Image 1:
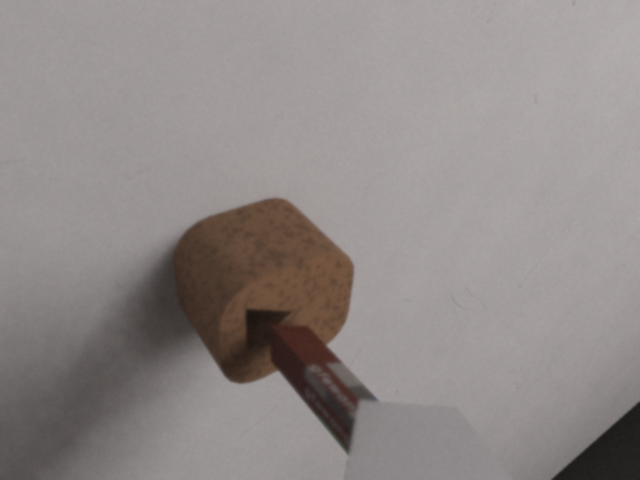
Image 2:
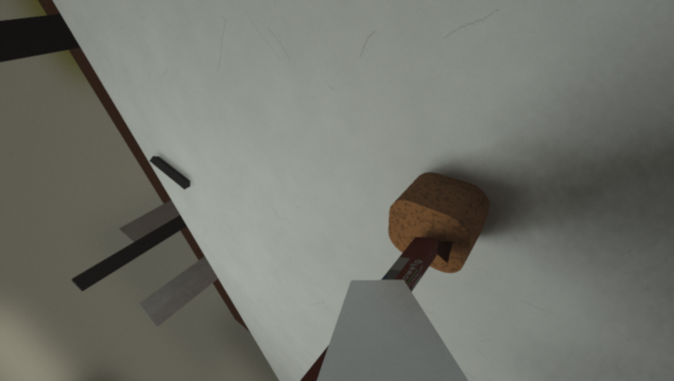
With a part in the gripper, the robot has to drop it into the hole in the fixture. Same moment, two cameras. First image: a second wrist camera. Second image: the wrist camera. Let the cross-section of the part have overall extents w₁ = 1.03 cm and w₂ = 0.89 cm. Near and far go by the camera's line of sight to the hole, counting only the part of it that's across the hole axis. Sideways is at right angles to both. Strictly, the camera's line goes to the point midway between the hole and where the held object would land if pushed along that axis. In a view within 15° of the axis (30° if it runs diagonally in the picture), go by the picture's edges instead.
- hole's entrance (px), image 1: [261, 324]
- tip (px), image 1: [283, 337]
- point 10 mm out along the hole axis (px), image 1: [288, 358]
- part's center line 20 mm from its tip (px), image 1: [344, 407]
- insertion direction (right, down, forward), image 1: [-0.56, -0.53, 0.64]
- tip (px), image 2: [430, 243]
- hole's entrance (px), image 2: [440, 248]
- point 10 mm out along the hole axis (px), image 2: [429, 266]
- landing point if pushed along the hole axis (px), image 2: [433, 239]
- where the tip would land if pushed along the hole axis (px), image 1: [276, 328]

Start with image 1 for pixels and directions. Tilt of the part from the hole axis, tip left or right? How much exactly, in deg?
left, 2°

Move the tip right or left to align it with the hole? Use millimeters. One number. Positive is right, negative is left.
-2

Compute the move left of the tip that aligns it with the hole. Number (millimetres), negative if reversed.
2

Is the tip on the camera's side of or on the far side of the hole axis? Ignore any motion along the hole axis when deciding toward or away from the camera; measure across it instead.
far side

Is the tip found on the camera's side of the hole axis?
no

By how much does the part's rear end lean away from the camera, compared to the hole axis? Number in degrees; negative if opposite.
-1
